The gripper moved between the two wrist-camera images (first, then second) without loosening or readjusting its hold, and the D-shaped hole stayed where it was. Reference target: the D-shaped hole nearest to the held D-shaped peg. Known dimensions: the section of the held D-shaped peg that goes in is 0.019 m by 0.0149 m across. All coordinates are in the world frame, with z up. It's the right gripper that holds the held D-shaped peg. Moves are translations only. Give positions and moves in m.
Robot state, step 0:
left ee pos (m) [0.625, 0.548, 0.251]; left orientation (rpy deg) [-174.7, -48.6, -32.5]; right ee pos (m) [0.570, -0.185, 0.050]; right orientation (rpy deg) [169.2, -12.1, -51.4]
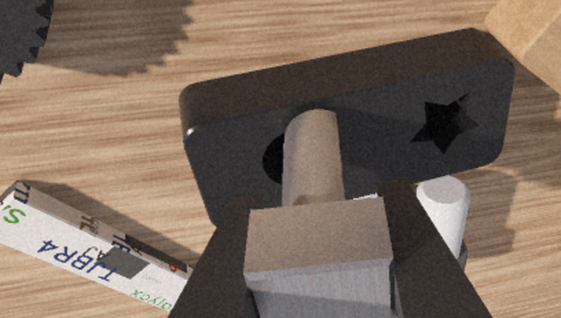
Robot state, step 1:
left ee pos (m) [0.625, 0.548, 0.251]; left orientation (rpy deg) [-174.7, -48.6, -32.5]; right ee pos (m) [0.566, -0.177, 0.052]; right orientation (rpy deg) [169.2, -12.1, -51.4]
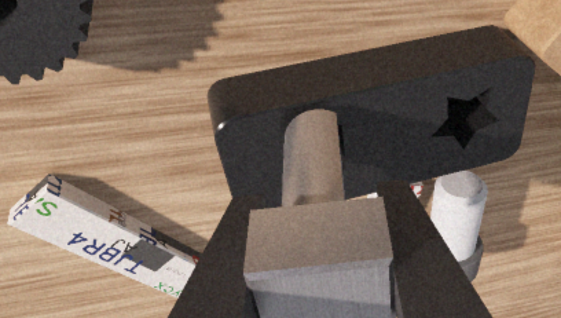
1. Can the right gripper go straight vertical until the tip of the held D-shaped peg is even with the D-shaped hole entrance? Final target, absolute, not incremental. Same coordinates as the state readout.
[0.566, -0.177, 0.047]
